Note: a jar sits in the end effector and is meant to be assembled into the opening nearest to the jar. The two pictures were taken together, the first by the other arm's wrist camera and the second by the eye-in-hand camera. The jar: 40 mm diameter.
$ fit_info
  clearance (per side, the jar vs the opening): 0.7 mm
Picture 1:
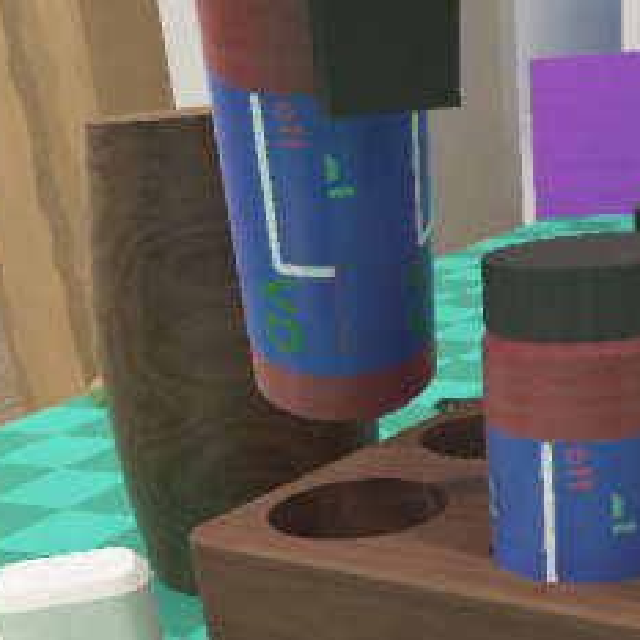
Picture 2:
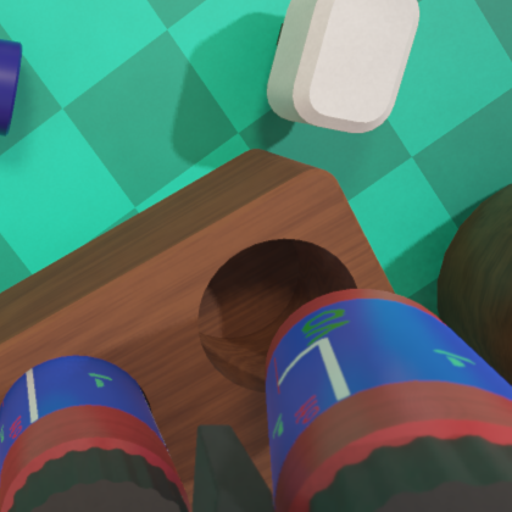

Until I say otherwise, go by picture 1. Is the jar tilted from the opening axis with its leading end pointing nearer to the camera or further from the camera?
Further
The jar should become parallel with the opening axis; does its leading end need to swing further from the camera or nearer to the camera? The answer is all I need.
Nearer
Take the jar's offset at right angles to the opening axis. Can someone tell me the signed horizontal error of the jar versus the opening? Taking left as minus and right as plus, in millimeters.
+1.1 mm
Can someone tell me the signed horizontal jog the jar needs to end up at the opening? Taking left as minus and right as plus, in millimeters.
-1.1 mm
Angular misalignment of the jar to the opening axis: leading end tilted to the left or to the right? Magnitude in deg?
Left, 1 degree
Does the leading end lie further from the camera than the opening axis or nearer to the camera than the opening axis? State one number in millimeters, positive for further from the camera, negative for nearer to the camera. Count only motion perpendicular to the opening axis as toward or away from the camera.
9.1
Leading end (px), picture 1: (347, 374)
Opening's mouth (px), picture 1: (357, 507)
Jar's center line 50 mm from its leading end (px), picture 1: (323, 140)
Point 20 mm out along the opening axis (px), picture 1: (347, 418)
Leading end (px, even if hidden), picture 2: (361, 376)
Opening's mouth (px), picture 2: (279, 317)
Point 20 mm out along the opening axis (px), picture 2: (312, 347)
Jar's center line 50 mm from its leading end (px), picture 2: (408, 474)
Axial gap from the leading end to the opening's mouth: 27.1 mm
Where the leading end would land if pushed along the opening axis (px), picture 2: (310, 332)
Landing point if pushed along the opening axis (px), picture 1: (361, 494)
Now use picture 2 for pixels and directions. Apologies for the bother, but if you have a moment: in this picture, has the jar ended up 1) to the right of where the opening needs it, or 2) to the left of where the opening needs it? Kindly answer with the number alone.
1
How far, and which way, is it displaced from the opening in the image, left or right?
8.2 mm right
